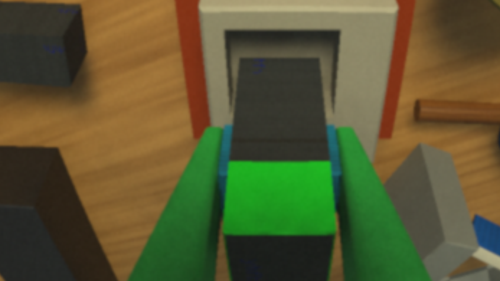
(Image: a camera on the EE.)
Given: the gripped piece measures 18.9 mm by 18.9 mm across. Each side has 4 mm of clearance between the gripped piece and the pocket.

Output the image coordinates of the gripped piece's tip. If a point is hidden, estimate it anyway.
(279, 87)
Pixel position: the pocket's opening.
(282, 76)
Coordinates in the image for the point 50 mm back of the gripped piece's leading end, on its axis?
(279, 261)
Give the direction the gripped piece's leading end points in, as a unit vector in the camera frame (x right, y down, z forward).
[0.00, -0.62, 0.78]
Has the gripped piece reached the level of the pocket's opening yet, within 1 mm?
Yes
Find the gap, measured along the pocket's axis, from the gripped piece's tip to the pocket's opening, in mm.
0.2 mm
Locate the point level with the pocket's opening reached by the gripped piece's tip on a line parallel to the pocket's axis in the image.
(279, 87)
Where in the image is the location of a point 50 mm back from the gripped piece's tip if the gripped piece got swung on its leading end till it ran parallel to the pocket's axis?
(279, 261)
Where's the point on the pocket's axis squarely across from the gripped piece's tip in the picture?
(282, 76)
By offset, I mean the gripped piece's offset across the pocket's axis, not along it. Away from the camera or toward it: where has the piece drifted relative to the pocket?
Away from it
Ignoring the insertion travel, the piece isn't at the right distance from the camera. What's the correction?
Bring it closer to the camera.
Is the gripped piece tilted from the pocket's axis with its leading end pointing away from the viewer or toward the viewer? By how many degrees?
0°
